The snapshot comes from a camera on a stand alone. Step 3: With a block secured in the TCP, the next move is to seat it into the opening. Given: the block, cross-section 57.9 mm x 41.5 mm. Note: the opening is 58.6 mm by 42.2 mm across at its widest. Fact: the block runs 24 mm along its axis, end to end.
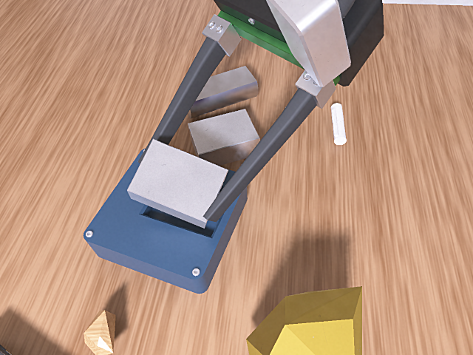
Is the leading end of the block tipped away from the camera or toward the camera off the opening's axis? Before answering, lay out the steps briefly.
Leading end at [179, 188]
20 mm back along its center line: [179, 181]
If it were straight, that would be at [174, 172]
The difference has a component of 8.2 px toward the camera
At about 1.1 px/mm, that's 8.2 / 1.1 = 7.5 mm
Its tail end leans asin(7.5 / 20) = 22° that way, so its leading end points away from the camera
Final answer: Away
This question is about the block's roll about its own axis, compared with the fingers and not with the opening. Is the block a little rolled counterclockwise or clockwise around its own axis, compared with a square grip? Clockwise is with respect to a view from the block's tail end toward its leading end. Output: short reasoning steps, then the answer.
Across its leading end, its midline runs from [144, 174] to [214, 203]
Square in the fingers, that would run from [152, 163] to [206, 214]
So it's rolled about 22° counterclockwise
Final answer: Counterclockwise
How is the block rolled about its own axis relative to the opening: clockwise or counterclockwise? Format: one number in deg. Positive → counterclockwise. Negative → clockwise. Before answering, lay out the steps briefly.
Across its leading end, its midline runs from [144, 174] to [214, 203]
Matched to the opening, that would run from [144, 173] to [213, 203]
So it's rolled about 1° counterclockwise
Final answer: 1
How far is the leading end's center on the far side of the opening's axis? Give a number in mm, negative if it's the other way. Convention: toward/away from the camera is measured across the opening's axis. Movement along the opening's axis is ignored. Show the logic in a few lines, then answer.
Leading end at [179, 188], opening at [187, 202]
Gap along the axis ≈ 17.5 mm
Pushed straight in, it lands at [183, 201]
Its miss has a component of 1.6 px away from the camera
Scale that way ≈ 1.04 px/mm
Offset = 1.6 / 1.04 = 1.5 mm
Final answer: 1.5
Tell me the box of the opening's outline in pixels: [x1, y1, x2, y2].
[142, 172, 231, 235]
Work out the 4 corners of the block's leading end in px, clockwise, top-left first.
[155, 151], [223, 179], [203, 227], [132, 198]
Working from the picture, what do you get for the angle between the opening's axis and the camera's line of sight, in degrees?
35°
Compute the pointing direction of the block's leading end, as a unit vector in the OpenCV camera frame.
[-0.16, 0.29, 0.95]
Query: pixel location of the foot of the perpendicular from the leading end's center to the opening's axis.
[184, 189]
